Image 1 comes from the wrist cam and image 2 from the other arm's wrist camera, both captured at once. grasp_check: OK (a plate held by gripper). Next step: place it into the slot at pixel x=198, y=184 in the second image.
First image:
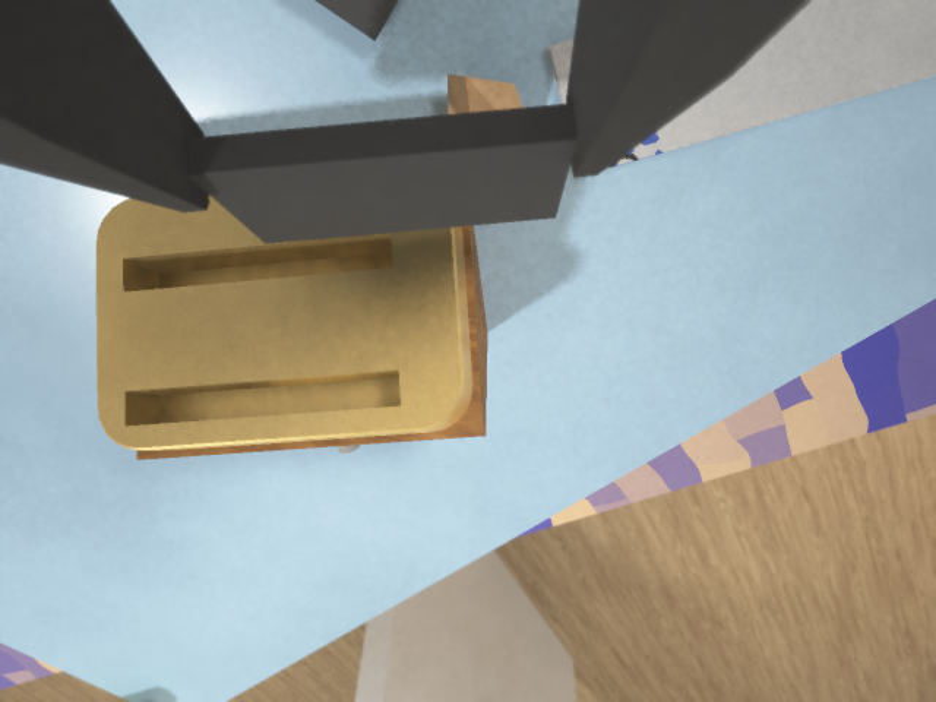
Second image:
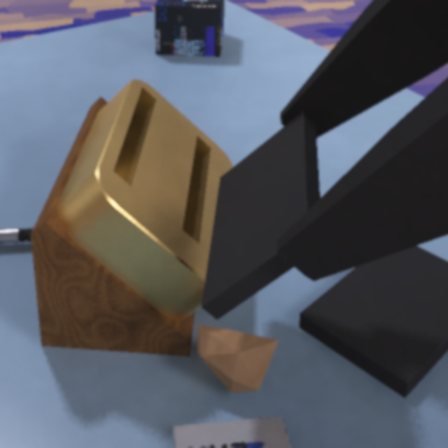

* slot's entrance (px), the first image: (255, 263)
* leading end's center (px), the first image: (409, 217)
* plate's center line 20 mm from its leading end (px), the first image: (397, 185)
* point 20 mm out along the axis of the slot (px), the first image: (218, 240)
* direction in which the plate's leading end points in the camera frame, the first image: [0.03, 0.11, 0.99]
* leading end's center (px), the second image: (218, 240)
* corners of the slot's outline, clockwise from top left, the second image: (197, 135), (210, 147), (199, 244), (182, 229)
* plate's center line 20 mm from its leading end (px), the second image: (261, 208)
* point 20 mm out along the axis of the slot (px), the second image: (234, 152)
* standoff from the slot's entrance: 9.4 mm
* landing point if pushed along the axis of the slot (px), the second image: (199, 256)
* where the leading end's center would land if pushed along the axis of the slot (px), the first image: (416, 228)

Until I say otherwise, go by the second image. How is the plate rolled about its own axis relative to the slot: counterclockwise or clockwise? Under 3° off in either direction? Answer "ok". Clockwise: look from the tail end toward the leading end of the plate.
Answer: ok

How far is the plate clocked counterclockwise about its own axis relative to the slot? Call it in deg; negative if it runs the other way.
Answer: 1

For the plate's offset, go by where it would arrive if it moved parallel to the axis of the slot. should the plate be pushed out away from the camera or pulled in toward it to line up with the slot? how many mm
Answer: pushed out away from the camera, 33.5 mm

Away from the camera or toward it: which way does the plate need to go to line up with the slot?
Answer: away

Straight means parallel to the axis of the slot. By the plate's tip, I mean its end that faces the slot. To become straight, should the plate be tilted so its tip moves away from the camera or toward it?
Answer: It should be tilted so its tip moves toward the camera.

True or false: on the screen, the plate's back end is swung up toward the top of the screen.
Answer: False

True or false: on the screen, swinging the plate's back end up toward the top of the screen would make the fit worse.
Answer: False
